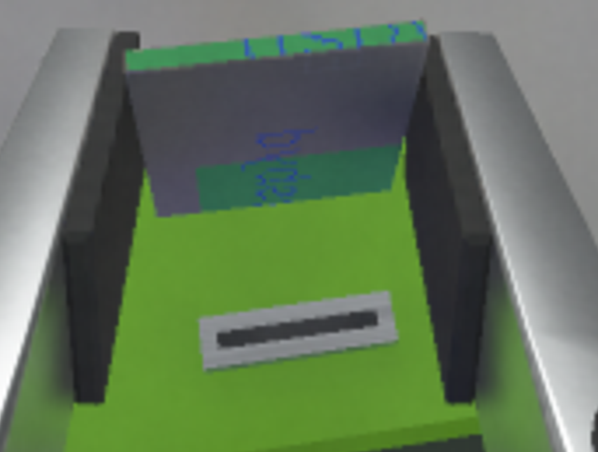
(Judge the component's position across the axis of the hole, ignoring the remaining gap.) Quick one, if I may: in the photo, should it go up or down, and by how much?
Up, 3 mm

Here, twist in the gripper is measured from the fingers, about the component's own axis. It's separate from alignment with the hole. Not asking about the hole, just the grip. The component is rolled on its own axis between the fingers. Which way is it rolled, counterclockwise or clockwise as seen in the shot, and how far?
Counterclockwise, 7°

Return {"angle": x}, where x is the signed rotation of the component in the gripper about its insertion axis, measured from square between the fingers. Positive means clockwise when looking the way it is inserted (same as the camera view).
{"angle": -7}

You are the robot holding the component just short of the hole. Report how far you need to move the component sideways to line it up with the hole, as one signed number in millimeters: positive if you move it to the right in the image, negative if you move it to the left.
+4 mm

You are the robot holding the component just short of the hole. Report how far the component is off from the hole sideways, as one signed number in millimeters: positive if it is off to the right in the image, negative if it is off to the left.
-4 mm

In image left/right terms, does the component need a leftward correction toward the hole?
No
